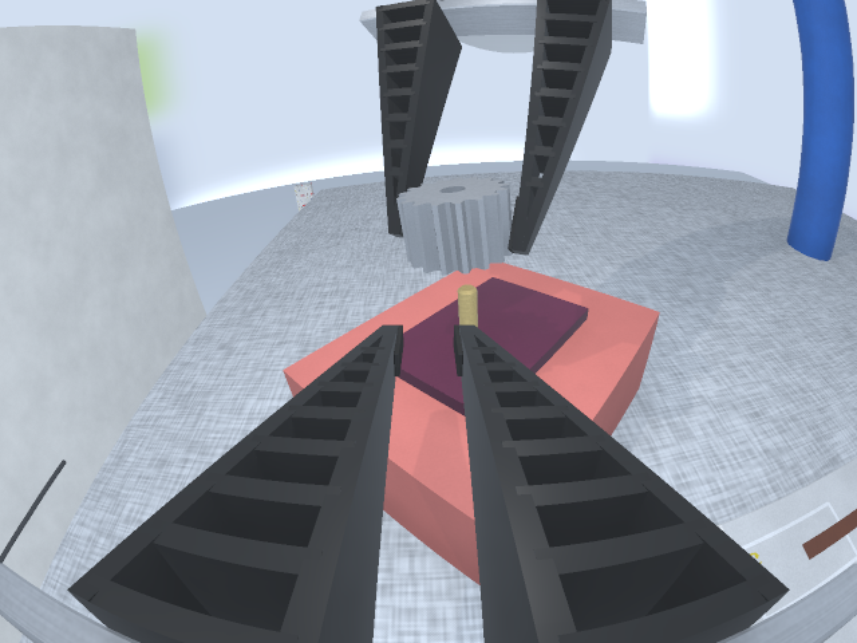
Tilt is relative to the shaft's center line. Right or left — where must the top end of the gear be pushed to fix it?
It must be pushed to the right.
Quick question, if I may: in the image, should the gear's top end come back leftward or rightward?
It should come back 3° rightward.
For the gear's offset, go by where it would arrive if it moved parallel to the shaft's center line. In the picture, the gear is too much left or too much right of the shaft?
Too much left
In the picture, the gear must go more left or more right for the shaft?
More right
